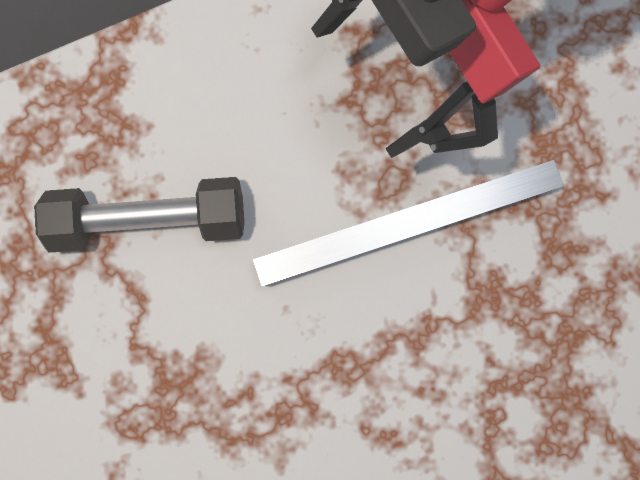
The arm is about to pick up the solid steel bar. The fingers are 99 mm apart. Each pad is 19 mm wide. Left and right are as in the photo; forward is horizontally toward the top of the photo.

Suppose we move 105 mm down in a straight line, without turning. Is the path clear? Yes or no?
No
